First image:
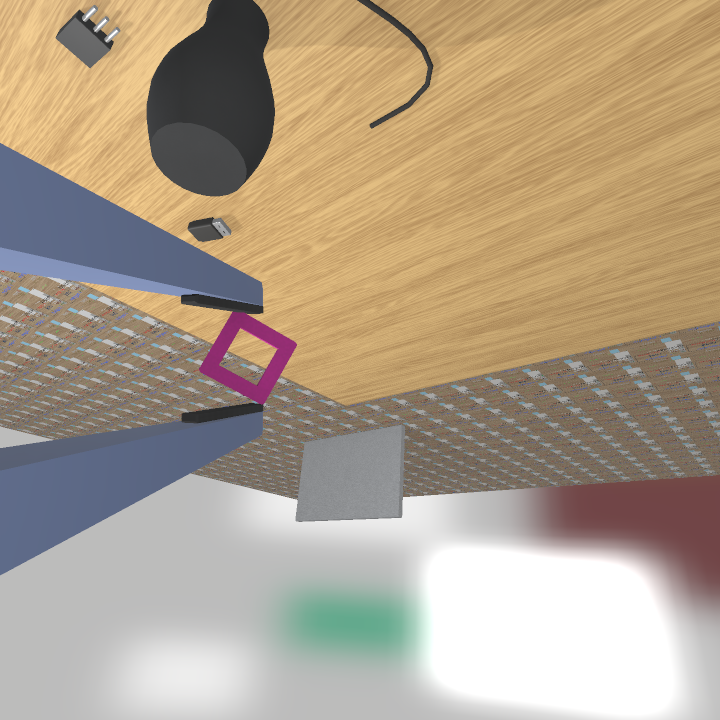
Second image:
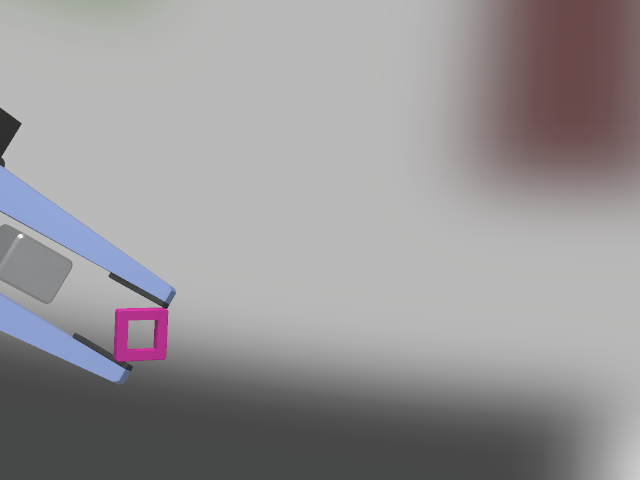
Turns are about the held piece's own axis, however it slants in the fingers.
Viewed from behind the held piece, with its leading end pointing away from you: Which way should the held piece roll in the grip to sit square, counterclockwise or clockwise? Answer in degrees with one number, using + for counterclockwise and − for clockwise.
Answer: 29.5
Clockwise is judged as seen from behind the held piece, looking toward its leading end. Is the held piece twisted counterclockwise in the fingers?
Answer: No
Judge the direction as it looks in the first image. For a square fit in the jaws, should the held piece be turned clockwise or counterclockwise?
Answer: Counterclockwise
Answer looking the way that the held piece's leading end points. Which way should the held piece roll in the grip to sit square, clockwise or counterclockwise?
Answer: Counterclockwise
